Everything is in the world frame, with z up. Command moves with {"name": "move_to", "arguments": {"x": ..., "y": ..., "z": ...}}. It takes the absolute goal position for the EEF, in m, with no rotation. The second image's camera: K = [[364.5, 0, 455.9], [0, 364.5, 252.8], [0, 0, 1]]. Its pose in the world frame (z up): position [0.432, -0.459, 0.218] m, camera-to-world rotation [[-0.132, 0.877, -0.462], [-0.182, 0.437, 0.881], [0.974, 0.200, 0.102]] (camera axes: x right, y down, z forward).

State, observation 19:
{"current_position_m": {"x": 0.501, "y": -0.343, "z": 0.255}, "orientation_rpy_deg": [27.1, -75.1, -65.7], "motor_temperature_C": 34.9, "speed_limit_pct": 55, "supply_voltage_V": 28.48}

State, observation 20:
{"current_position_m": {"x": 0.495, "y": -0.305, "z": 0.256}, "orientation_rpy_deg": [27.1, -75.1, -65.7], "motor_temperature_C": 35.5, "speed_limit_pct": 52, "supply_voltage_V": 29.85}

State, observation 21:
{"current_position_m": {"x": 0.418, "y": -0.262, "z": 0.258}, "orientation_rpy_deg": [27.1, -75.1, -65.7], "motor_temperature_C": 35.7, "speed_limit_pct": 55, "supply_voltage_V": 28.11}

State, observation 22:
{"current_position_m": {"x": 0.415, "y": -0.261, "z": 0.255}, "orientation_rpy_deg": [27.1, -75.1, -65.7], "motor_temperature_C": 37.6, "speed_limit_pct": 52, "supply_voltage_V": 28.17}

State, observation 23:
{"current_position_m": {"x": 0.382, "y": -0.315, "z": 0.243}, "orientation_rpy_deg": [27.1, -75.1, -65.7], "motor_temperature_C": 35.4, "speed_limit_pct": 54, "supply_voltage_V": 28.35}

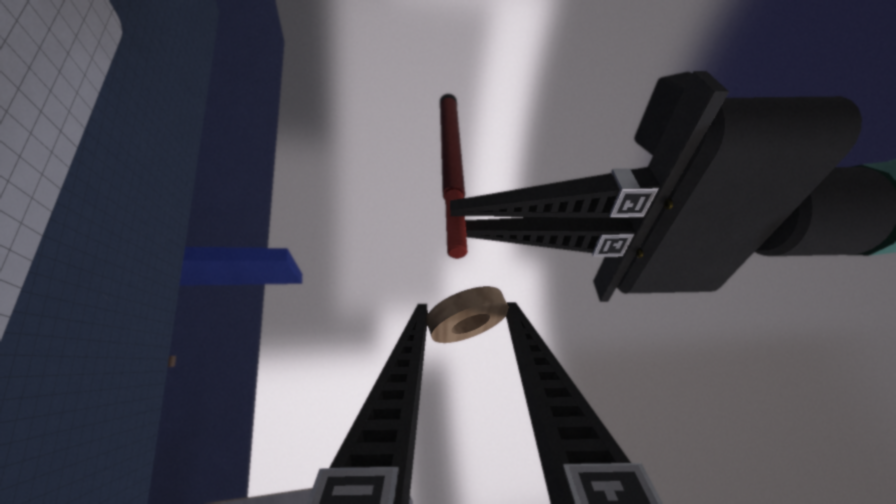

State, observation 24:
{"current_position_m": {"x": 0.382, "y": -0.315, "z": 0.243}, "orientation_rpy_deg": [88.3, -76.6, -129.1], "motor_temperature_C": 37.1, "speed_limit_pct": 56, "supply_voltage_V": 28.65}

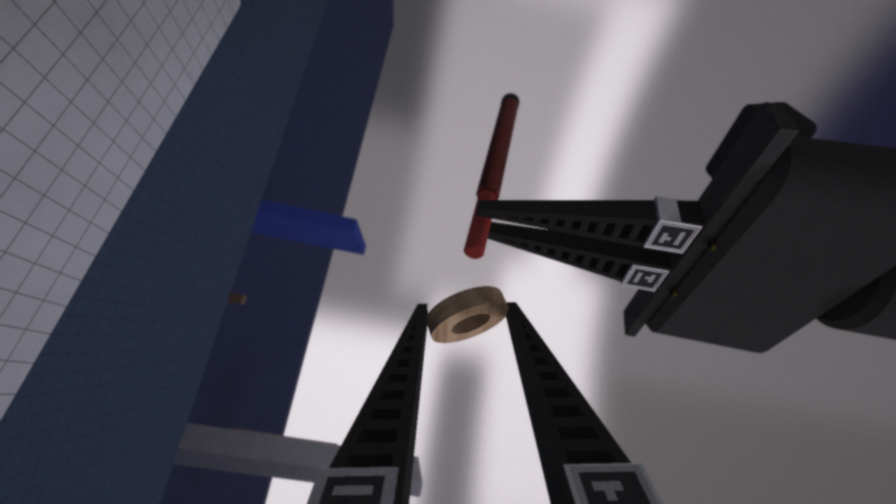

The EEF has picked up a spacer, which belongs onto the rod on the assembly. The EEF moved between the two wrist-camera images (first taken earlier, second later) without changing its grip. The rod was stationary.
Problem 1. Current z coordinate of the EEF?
0.243 m
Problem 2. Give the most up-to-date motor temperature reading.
37.1 C
